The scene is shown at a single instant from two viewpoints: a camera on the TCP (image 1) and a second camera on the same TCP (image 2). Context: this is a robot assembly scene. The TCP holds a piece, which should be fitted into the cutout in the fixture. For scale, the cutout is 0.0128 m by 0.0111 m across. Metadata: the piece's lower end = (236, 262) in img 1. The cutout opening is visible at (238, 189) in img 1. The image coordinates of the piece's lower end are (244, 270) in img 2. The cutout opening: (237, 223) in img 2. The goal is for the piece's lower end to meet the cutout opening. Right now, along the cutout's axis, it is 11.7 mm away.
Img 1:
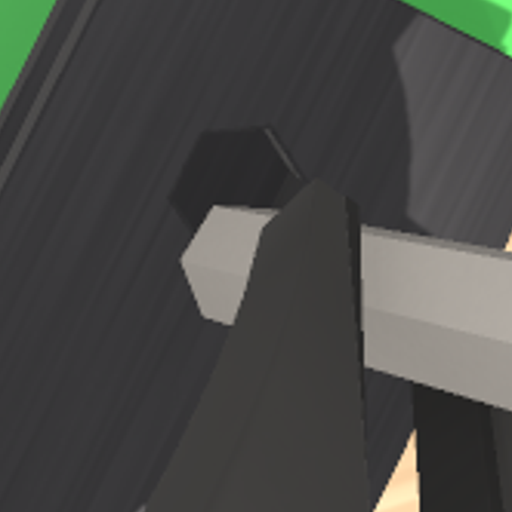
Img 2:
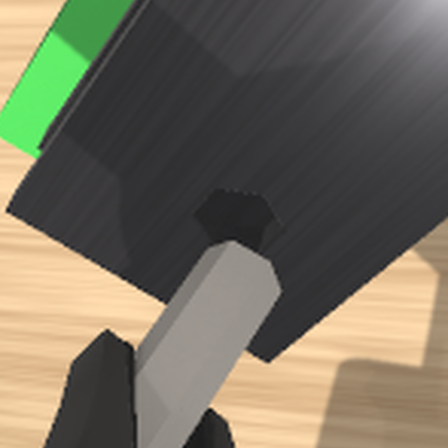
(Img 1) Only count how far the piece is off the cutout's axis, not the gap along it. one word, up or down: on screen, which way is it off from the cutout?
down

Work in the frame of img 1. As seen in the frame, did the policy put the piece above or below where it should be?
Below
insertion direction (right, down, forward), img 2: [0.27, -0.65, 0.71]

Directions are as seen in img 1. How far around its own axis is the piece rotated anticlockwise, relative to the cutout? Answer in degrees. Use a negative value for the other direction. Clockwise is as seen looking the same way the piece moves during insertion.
-12

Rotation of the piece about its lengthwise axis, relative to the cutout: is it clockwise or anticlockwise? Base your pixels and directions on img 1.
clockwise
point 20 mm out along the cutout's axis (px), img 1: (292, 246)
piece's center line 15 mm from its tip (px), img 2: (185, 356)
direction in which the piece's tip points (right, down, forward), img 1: [-0.54, 0.04, 0.84]

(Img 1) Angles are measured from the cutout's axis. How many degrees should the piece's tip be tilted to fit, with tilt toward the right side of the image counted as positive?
17°
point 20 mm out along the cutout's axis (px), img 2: (206, 330)
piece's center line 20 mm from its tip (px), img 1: (363, 292)

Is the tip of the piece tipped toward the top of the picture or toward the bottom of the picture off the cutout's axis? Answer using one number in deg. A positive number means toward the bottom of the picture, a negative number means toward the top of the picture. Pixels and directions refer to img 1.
+7
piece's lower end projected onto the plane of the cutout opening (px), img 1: (208, 227)
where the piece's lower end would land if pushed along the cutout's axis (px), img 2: (260, 209)
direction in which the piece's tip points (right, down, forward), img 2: [0.54, -0.66, 0.53]

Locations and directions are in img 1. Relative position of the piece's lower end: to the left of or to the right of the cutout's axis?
left

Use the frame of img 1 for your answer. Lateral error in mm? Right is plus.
-2.9 mm
